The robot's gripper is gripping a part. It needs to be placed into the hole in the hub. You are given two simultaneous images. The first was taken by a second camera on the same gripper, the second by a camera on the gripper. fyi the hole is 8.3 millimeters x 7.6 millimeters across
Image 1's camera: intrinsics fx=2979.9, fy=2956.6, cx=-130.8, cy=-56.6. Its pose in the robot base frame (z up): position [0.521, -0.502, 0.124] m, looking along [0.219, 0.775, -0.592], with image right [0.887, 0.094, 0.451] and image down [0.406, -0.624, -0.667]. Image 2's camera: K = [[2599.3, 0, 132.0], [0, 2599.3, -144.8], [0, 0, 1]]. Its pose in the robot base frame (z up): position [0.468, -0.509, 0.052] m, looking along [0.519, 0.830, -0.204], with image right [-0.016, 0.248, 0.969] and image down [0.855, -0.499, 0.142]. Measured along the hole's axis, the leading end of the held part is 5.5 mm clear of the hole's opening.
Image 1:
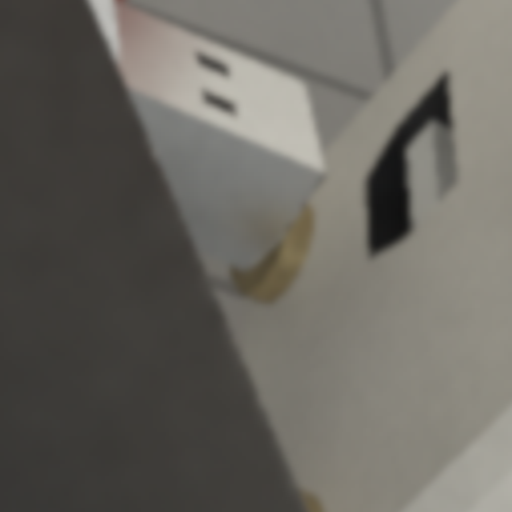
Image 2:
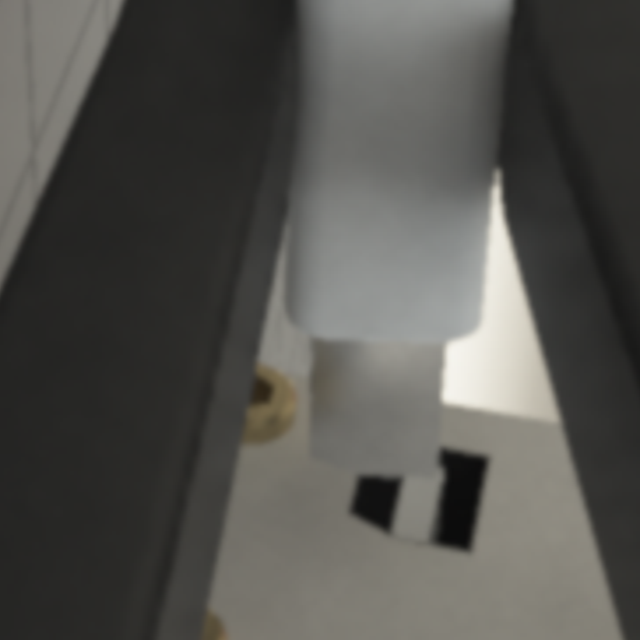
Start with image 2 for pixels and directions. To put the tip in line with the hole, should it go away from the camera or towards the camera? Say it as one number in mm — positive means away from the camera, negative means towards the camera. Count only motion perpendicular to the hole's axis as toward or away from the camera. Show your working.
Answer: Image 2: tip at (371, 429), hole at (418, 491)
Image 1: tip at (280, 185), hole at (409, 172)
Let g be the gap along the axis, d the offset away from image 2's camera, and s the offset to the right in image 2
s ≈ -3.1 mm
In image 2 it looks 3.2 mm out along the axis: 0.71 g + 0.7 d + 0.01 s = 3.2
In image 1 it looks 5.3 mm out along the axis: 0.92 g + 0.34 d - 0.21 s = 5.3
Solving: g = 5.4 mm, d = -0.8 mm
Final answer: 0.8

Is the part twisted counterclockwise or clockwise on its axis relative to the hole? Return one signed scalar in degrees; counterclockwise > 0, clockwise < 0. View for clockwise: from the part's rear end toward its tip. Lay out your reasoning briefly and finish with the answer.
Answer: Across its tip, its midline runs from (309, 426) to (433, 432)
Matched to the hole, that would run from (310, 418) to (432, 440)
So it's rolled about 11° counterclockwise
Final answer: 11
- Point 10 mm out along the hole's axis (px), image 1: (232, 91)
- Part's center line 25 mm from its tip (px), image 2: (393, 84)
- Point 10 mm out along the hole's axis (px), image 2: (431, 366)
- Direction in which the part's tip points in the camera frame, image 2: [0.00, 0.86, 0.52]
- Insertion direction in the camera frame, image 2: [-0.02, 0.85, 0.52]
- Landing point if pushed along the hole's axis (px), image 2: (365, 496)
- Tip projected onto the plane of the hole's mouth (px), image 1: (375, 227)
